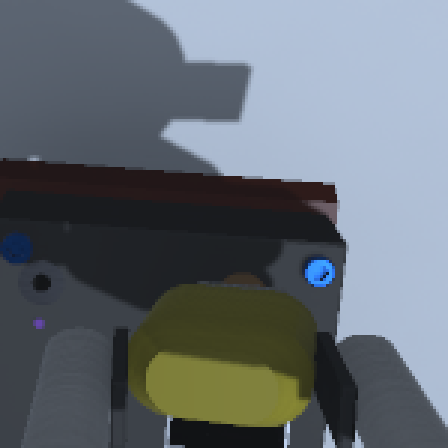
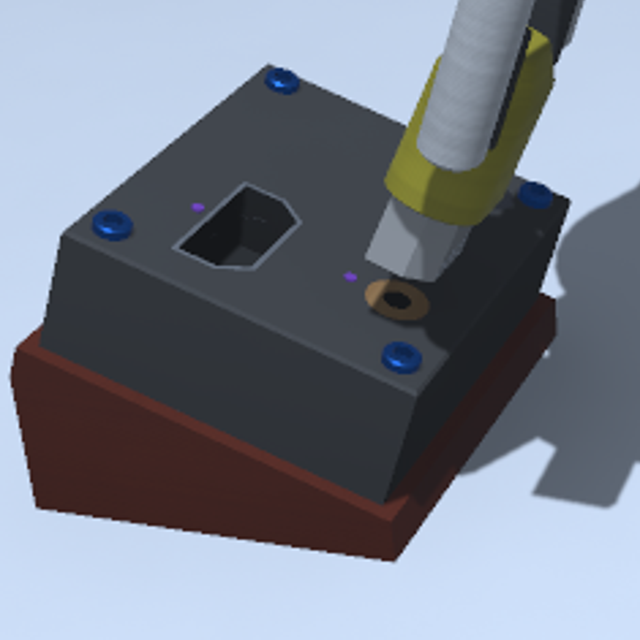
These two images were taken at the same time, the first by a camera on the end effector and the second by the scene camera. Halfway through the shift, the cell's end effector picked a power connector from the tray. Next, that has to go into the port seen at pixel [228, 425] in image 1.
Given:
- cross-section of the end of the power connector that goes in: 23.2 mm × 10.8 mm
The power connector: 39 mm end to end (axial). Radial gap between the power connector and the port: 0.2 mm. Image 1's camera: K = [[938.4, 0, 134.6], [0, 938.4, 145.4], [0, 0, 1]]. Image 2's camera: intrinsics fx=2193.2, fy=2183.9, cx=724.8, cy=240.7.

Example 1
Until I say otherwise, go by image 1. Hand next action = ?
Swing the power connector's rear end 11 degrees right and 7 degrees farther from the camera, pivoting on its tip. Twist it 3 degrees clockwise, as seen from its rear end. Shift the power connector 0.72 cm left and 2.72 cm farther from the camera. Then push it straight in.
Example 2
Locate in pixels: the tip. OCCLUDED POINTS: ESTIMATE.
[240, 311]
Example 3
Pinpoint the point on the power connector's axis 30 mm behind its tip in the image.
[219, 365]
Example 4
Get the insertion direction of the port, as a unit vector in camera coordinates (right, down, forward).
[0.01, -0.19, 0.98]
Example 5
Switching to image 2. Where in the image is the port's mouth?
[243, 230]
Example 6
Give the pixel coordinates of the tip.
[416, 253]
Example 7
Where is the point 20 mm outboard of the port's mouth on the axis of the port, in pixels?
[269, 128]
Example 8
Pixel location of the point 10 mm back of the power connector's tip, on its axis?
[440, 199]
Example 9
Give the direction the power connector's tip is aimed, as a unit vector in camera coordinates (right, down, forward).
[-0.42, 0.85, 0.32]
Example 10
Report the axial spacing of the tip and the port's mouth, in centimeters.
0.90 cm
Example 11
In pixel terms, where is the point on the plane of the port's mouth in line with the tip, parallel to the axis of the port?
[402, 297]
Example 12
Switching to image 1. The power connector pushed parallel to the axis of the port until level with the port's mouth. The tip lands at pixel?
[235, 295]
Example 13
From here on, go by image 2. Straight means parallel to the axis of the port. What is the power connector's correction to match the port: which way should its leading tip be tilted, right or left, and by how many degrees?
Right, 7 degrees
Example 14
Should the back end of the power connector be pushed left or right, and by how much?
Left, 7°
